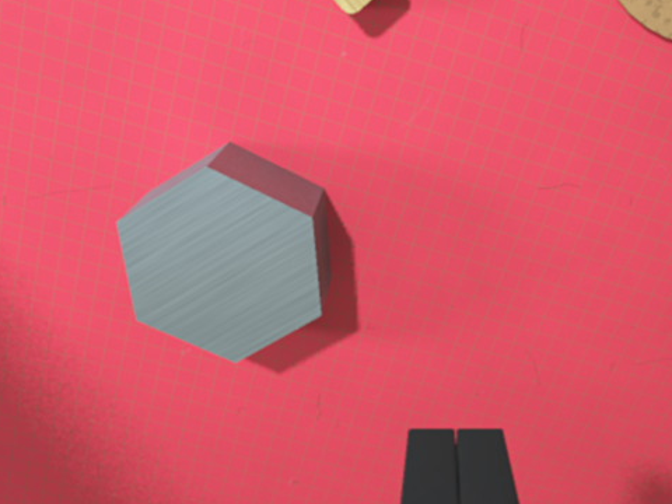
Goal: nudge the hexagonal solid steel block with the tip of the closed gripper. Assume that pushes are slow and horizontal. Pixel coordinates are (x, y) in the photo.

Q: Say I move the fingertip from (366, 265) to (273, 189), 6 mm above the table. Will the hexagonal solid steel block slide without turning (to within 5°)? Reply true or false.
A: false
